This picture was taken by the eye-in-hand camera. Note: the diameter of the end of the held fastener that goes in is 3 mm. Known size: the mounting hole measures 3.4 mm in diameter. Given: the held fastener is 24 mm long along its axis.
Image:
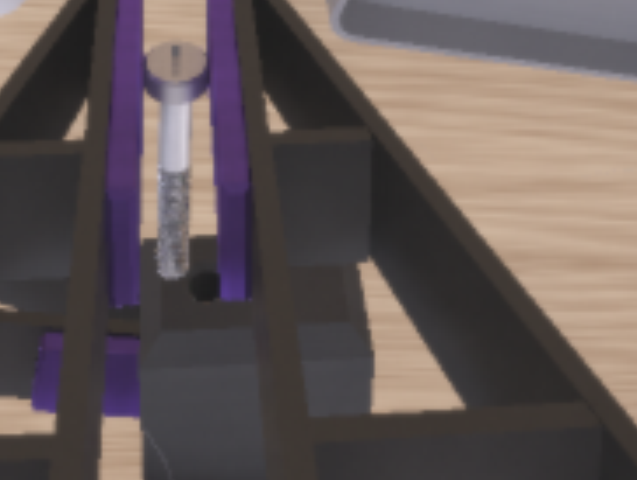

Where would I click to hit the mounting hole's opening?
(207, 281)

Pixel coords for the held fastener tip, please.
(172, 266)

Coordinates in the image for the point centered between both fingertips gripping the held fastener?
(175, 22)

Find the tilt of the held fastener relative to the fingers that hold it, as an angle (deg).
81°

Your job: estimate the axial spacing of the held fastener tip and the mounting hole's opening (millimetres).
2.4 mm

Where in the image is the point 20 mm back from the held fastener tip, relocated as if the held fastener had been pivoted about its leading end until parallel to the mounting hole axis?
(169, 92)

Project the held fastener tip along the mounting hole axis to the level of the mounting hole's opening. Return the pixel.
(173, 286)

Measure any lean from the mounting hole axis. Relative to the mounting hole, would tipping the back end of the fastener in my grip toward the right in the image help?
No

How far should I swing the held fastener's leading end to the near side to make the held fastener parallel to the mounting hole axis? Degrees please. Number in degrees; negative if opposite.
0

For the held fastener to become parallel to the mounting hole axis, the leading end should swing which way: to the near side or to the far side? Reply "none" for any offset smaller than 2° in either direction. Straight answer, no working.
none
